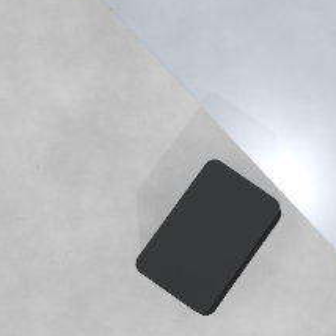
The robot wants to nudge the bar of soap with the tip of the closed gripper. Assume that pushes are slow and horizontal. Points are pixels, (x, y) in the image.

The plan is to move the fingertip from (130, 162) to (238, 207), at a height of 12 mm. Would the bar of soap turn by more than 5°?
Yes
